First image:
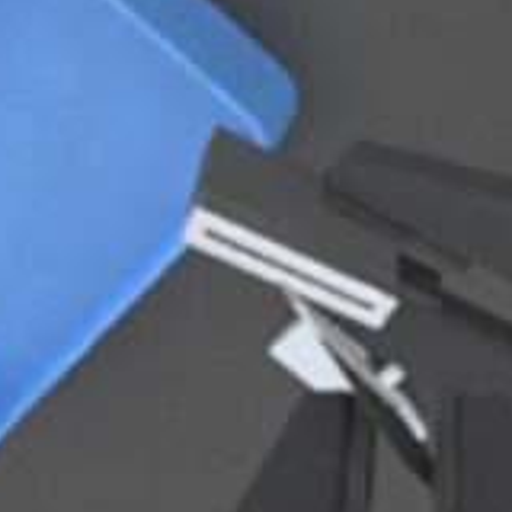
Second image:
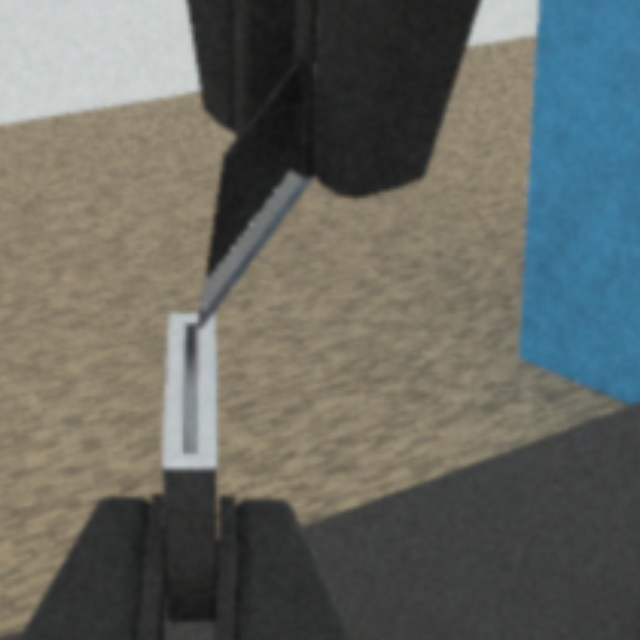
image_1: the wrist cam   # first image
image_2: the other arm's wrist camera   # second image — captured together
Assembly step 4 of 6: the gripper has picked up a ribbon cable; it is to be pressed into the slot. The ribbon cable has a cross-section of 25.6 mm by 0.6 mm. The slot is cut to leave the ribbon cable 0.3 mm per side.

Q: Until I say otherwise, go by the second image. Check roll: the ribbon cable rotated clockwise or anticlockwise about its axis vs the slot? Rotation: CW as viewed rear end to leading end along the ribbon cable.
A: clockwise

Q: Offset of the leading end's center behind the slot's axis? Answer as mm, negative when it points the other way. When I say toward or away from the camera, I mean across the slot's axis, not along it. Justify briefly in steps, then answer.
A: The second image: leading end at x=267, y=235, slot at x=190, y=381
The first image: leading end at x=327, y=326, slot at x=291, y=272
Let g be the gap along the axis, d the offset away from the second image's camera, and s the offset to the right in the second image
s ≈ 8.3 mm
In the second image it looks 14.7 mm out along the axis: 0.83 g + 0.56 d - 0.02 s = 14.7
In the first image it looks 5.2 mm across the axis (right is positive): -0.93 d + 0.36 s = 5.2
Solving: g = 19.5 mm, d = -2.4 mm
Answer: -2.4

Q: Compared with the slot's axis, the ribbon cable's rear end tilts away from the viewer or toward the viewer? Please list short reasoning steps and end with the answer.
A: If it were straight, the ribbon cable would be seen about 63° from end-on
It's seen about 32° from end-on
Its rear end leans 63 - 32 = 31° toward the viewer, so its leading end points away from the viewer
Answer: toward

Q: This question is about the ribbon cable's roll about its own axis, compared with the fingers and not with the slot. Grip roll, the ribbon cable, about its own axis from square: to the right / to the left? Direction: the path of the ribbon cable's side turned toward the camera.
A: right

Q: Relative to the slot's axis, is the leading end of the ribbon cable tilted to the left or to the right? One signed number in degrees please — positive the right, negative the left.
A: -5

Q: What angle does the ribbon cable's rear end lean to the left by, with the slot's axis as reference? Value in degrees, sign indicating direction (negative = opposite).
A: -5

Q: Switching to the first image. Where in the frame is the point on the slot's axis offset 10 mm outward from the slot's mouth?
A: x=285, y=317

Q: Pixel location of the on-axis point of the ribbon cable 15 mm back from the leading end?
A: x=386, y=412

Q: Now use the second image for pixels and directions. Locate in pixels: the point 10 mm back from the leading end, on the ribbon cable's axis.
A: x=280, y=179

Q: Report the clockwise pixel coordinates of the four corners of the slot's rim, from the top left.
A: x=186, y=320, x=197, y=320, x=194, y=451, x=182, y=451

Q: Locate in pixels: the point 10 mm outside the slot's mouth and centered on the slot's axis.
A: x=188, y=304

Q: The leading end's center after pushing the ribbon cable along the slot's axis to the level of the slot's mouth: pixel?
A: x=264, y=393

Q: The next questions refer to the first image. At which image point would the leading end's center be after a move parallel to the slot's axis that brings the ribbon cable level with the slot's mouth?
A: x=335, y=236

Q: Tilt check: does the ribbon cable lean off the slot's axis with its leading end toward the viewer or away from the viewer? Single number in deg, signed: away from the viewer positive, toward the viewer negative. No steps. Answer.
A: -8

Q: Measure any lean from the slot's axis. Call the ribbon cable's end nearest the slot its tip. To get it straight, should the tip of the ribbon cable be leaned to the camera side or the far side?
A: Lean it 8° to the far side.

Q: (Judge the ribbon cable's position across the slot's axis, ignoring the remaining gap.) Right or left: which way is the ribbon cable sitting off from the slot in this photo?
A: right
